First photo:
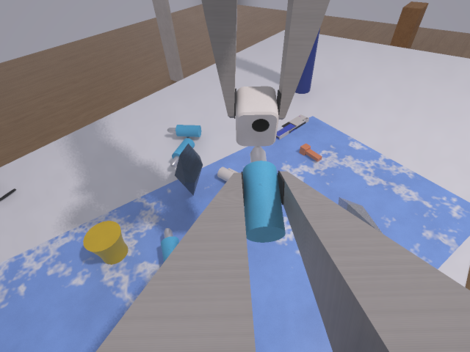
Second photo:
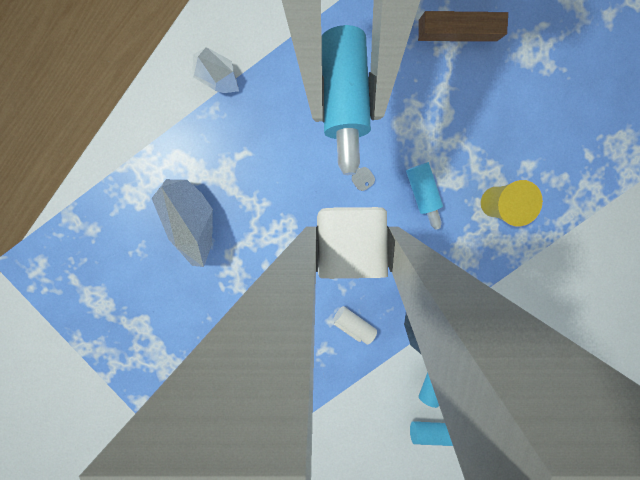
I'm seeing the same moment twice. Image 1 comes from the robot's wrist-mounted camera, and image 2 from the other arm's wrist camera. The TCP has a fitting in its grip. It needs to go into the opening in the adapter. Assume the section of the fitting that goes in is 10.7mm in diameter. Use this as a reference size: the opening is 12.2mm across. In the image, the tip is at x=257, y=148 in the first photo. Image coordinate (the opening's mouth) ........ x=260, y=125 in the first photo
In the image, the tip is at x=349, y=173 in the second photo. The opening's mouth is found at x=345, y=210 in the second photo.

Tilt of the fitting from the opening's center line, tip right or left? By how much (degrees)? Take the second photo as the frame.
Right, 1.8°

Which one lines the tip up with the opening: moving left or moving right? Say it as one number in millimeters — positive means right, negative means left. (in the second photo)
-2

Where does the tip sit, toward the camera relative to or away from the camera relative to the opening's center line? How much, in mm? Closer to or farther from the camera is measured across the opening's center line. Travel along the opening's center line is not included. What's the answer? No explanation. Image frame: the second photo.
Away, 5 mm

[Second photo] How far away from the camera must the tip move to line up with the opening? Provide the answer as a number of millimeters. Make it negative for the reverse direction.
-5
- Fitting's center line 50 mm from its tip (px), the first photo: x=263, y=211
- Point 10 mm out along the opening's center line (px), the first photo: x=261, y=135
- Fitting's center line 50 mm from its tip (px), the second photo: x=344, y=70
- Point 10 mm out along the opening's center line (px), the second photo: x=345, y=188
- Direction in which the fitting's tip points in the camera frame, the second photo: [0.05, 1.00, -0.01]
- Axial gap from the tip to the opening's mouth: 18 mm
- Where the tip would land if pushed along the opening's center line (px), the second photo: x=350, y=211
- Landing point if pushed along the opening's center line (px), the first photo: x=256, y=130

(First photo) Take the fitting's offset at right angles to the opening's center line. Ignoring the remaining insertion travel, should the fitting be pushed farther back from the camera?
No.

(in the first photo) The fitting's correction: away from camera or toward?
Toward the camera.
